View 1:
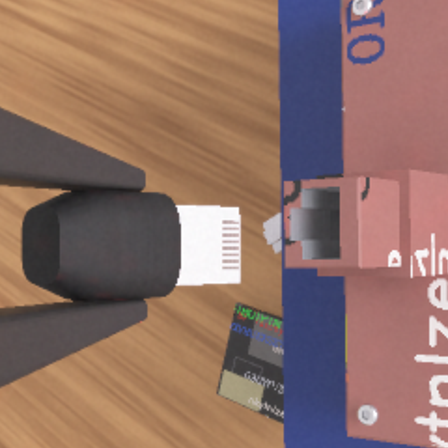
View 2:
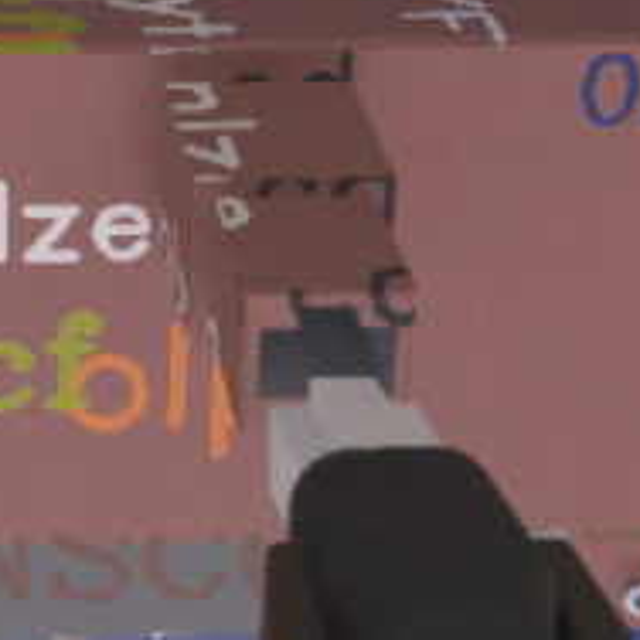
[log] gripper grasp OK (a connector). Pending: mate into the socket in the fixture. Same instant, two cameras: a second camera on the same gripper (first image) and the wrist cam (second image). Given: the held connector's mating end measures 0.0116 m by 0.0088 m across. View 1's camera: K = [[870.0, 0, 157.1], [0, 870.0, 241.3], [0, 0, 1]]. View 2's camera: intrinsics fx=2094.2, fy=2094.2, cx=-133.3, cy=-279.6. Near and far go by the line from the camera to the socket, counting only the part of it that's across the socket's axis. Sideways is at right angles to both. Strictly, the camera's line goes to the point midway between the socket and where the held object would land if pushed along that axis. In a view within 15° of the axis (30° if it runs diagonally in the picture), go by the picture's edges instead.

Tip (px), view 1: (225, 245)
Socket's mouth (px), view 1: (320, 223)
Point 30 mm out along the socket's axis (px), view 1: (220, 221)
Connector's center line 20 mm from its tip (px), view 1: (124, 245)
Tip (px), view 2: (340, 443)
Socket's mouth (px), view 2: (327, 362)
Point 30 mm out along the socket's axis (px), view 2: (413, 599)
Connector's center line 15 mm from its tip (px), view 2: (390, 535)
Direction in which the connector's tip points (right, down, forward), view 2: [-0.01, -0.10, 1.00]
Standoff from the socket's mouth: 19.6 mm
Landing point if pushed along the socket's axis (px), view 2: (291, 303)
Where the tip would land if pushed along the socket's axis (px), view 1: (288, 244)

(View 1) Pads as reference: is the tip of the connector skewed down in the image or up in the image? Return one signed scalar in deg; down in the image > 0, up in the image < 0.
1

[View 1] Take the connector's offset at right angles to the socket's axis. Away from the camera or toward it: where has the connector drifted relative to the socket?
Away from it

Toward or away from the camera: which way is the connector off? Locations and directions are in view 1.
Away from the camera

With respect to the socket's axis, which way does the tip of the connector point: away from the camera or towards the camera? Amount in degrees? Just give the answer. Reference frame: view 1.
12 degrees towards
